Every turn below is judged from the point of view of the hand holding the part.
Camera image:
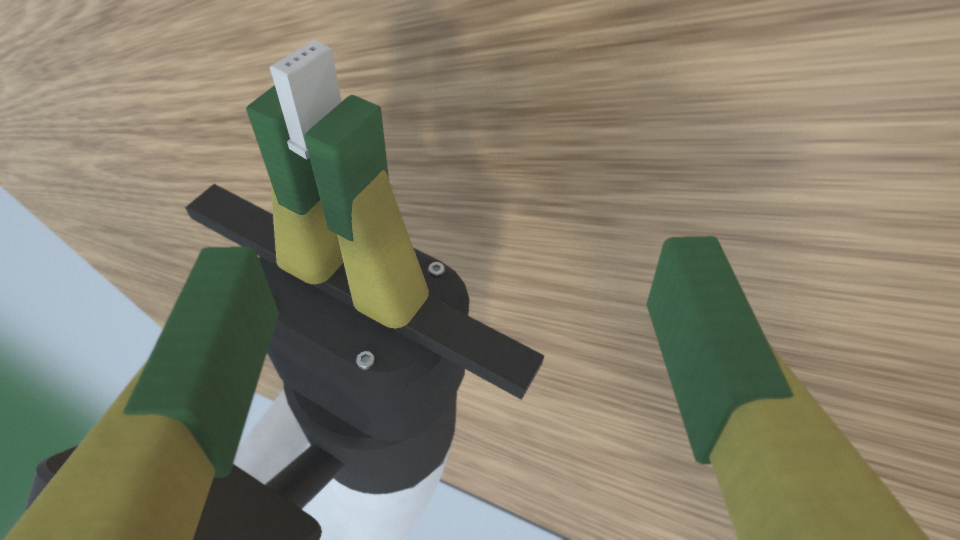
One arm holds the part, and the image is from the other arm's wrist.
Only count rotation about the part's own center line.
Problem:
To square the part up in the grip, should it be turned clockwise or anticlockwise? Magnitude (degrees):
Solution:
6° clockwise
